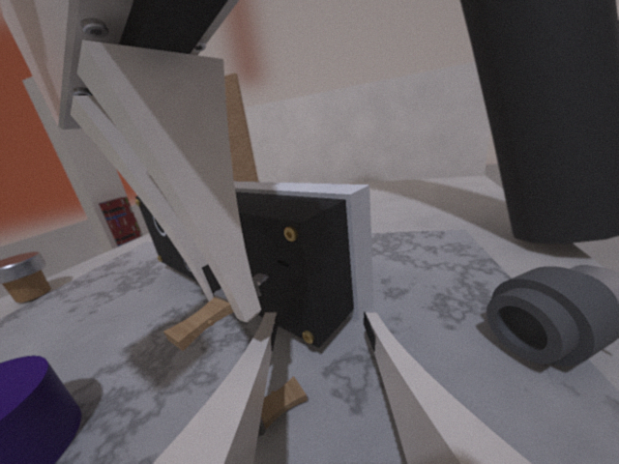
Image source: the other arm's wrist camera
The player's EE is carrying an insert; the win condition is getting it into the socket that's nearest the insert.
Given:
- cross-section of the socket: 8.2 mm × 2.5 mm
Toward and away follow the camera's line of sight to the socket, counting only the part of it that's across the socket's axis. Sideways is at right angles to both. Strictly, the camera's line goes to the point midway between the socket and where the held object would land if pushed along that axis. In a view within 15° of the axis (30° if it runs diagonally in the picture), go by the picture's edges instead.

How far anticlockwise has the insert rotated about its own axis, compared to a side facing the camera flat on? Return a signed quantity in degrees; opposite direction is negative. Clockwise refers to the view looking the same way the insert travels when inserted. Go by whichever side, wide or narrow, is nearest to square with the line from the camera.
-30

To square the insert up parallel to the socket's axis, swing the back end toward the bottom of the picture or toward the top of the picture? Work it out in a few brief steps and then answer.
Leading end at (263, 275)
30 mm back along its center line: (202, 319)
If it were straight, that would be at (200, 315)
The difference has a component of 4.4 px toward the bottom of the picture
At about 2.81 px/mm, that's 4.4 / 2.81 = 1.6 mm
Its back end leans asin(1.6 / 30) = 3° that way, so its leading end points toward the top of the picture
Answer: Up

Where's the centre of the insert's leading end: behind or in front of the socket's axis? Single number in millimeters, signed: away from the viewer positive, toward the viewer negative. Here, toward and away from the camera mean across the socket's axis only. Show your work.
Leading end at (263, 275), socket at (283, 263)
Gap along the axis ≈ 13.5 mm
Pushed straight in, it lands at (285, 262)
Its miss has a component of 2.2 px toward the viewer
Scale that way ≈ 1.22 px/mm
Offset = 2.2 / 1.22 = 1.8 mm
Answer: -1.8

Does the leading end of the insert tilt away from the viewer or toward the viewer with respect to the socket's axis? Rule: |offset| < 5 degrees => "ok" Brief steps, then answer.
Leading end at (263, 275)
30 mm back along its center line: (202, 319)
If it were straight, that would be at (200, 315)
The difference has a component of 0.2 px toward the viewer
At about 0.83 px/mm, that's 0.2 / 0.83 = 0.2 mm
Its back end leans asin(0.2 / 30) = 0° that way
Answer: ok

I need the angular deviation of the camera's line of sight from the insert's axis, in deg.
60 degrees

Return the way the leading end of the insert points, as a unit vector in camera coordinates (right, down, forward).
[0.60, -0.40, 0.69]
